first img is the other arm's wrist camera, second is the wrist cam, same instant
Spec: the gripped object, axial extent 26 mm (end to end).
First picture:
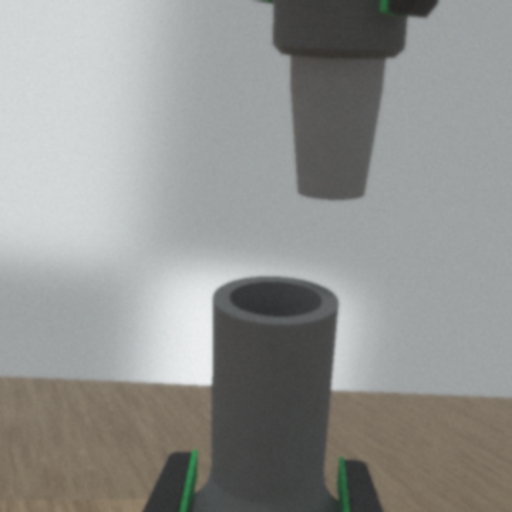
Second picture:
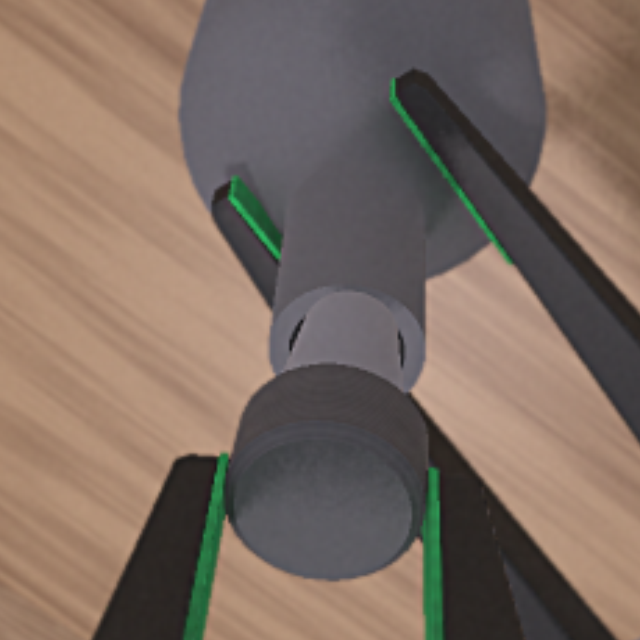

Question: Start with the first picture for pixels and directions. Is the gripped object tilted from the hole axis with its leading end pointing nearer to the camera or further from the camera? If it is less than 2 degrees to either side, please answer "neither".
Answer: nearer
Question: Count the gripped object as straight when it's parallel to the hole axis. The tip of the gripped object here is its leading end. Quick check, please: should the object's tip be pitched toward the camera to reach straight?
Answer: No
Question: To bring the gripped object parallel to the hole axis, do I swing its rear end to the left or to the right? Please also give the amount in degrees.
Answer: 1 degree right
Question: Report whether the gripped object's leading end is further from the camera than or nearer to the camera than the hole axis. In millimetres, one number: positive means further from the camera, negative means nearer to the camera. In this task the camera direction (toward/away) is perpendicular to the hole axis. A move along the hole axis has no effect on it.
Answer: +8
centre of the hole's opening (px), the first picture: (275, 298)
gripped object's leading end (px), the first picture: (331, 192)
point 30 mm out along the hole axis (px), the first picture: (288, 41)
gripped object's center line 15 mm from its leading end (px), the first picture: (337, 67)
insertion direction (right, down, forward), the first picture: [-0.05, 0.88, 0.47]
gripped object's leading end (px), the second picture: (350, 331)
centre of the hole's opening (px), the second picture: (346, 351)
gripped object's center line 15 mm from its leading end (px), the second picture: (335, 427)
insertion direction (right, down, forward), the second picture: [0.03, -0.55, 0.83]
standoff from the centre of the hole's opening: 12 mm
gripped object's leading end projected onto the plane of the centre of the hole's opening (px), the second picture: (354, 265)
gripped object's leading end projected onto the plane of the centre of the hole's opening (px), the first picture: (324, 278)
